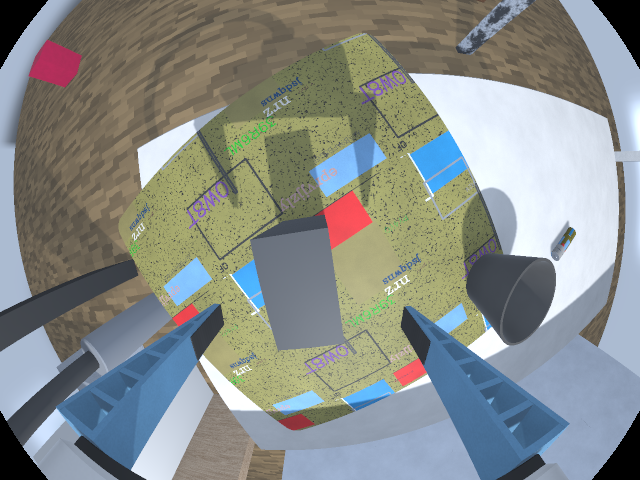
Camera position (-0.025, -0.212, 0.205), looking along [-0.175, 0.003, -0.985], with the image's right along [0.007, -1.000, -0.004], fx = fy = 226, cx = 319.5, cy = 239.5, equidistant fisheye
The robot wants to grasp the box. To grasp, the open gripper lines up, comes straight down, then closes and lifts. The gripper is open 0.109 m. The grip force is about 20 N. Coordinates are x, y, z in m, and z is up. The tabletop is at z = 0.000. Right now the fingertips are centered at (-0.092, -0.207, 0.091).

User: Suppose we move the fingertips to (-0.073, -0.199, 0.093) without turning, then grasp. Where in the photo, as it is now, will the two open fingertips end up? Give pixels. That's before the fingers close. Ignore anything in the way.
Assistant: (205, 286) and (395, 289)

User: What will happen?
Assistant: It's held firmly, and lifts cleanly.

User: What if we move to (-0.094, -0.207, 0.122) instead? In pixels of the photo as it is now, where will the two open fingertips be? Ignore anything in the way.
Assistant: (201, 345) and (420, 349)

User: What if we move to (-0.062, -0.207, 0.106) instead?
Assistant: (203, 275) and (419, 278)

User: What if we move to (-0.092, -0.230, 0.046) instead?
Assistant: (273, 289) and (410, 288)

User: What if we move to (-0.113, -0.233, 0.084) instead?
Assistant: (268, 341) and (429, 336)

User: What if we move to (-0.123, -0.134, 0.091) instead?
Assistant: (150, 336) and (282, 358)

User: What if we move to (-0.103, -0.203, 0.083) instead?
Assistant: (225, 323) and (391, 326)

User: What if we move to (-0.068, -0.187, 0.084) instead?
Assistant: (195, 272) and (372, 276)

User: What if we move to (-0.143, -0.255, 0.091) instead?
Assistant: (303, 380) and (448, 367)
